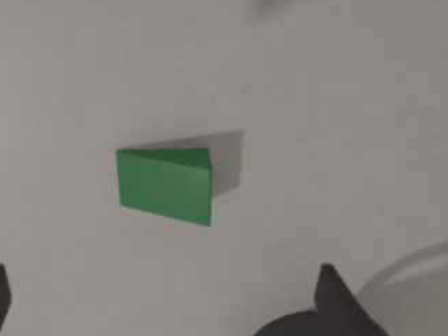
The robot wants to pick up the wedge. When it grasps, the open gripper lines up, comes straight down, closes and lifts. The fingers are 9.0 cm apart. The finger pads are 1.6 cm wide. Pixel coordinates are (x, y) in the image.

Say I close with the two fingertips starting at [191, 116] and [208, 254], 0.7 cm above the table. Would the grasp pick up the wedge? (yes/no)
yes
